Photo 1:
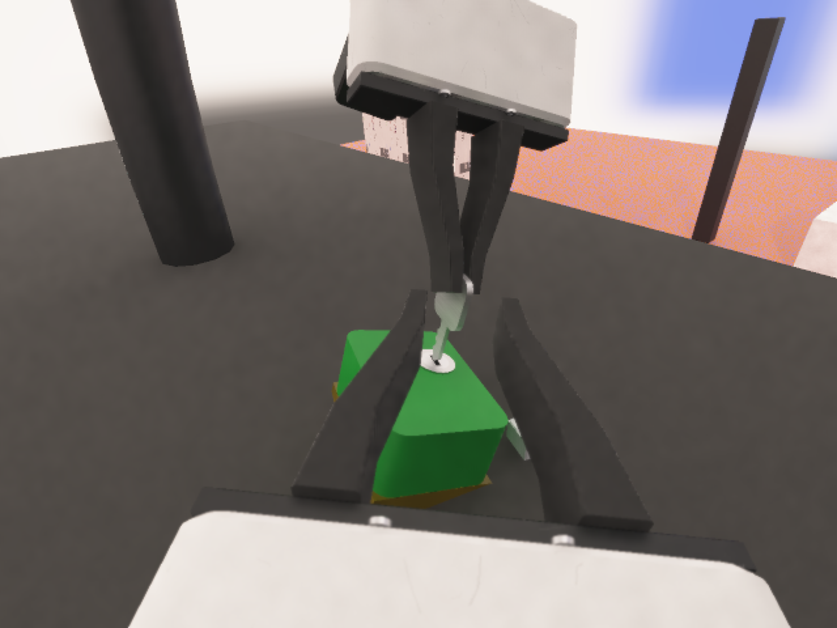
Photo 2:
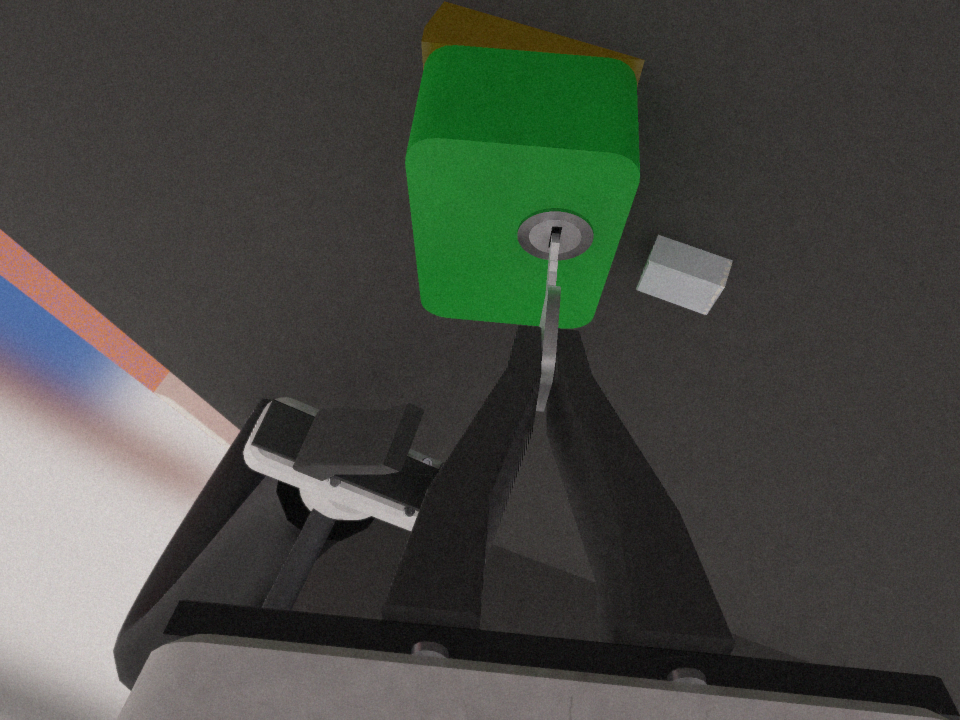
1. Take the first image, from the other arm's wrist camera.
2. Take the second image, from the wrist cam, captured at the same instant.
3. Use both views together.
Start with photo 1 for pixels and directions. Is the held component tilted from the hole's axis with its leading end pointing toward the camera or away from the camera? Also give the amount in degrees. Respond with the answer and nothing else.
away, 2°

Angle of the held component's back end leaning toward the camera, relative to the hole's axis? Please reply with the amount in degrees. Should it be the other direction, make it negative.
2

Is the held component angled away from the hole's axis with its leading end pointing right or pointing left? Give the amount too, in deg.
right, 1°
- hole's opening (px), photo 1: (435, 360)
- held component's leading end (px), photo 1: (434, 359)
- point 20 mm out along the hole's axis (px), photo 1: (445, 326)
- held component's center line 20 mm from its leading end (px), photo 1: (444, 325)
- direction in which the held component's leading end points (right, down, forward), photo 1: [-0.22, 0.86, 0.45]
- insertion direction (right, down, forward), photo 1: [-0.24, 0.88, 0.42]
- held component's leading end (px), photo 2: (555, 236)
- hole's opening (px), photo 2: (555, 237)
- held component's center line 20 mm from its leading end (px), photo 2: (550, 297)
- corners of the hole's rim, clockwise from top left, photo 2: (552, 226), (562, 226), (557, 248), (548, 247)
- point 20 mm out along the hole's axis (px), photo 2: (552, 297)
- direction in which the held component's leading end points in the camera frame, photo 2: [0.12, -0.89, 0.45]
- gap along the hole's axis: 0.2 mm
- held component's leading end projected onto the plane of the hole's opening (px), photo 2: (555, 235)
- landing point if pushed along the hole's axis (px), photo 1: (434, 359)
